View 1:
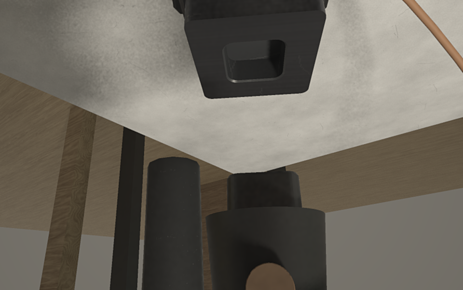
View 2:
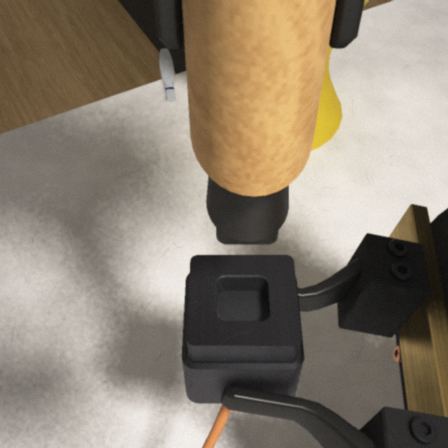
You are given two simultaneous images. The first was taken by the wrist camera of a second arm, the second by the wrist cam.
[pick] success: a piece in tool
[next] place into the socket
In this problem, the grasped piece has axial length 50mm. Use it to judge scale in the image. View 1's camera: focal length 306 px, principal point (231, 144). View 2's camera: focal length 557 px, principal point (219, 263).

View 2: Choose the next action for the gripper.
It's lined up and straight, so slide it straight in.
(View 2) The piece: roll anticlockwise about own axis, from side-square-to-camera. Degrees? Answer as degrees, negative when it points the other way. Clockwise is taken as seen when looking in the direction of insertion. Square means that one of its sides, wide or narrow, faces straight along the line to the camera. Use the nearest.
3
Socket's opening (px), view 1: (255, 63)
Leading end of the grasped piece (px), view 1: (262, 182)
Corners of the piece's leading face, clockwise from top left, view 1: (227, 173), (297, 170), (291, 189), (233, 191)
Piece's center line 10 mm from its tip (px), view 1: (265, 244)
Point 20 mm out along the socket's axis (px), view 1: (260, 154)
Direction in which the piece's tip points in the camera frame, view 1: [-0.02, -0.91, 0.41]
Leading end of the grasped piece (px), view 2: (246, 222)
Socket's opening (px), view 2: (242, 297)
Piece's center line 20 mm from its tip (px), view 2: (250, 138)
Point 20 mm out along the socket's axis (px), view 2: (245, 240)
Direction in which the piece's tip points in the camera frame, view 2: [0.01, 0.61, 0.79]
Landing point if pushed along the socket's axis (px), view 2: (242, 297)
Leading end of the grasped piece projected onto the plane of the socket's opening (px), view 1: (255, 63)
